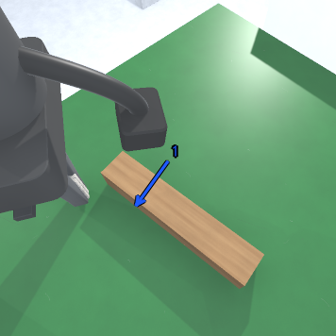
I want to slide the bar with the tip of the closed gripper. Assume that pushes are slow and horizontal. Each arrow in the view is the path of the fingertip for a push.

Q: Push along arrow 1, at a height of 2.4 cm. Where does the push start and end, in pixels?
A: From [167, 162] to [136, 204]

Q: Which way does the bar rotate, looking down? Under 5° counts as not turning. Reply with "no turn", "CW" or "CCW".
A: CCW
